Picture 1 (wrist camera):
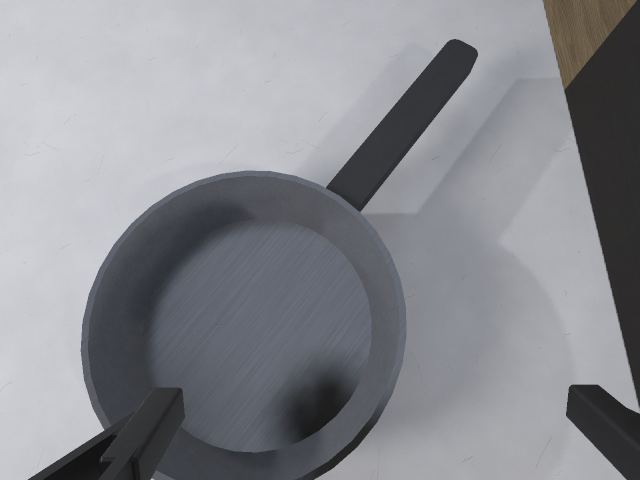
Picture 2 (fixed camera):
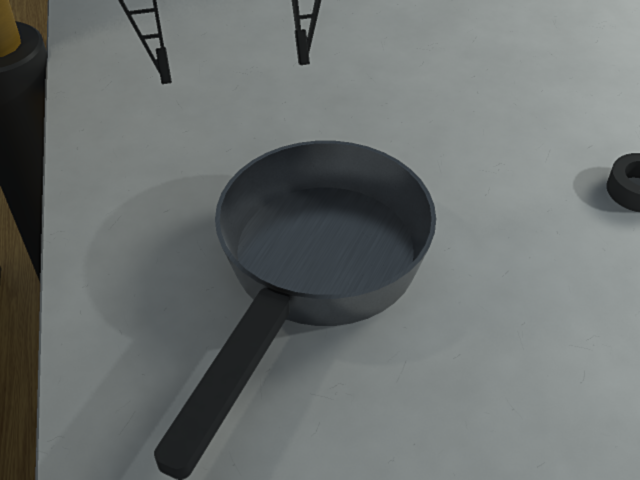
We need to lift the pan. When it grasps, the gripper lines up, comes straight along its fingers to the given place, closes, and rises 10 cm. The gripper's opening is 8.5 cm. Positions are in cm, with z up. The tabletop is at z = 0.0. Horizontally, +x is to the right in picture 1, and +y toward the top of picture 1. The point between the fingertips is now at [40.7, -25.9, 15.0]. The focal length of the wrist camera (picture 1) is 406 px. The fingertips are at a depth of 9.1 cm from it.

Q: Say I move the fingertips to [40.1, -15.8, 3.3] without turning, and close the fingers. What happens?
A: It swings in the fingers, since they grip too far from its center of mass.

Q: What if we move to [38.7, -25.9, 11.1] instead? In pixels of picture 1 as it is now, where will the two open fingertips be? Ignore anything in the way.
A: [163, 396] and [432, 394]

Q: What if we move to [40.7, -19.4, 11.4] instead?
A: [237, 203] and [474, 200]

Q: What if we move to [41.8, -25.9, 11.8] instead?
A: [259, 397] and [544, 395]
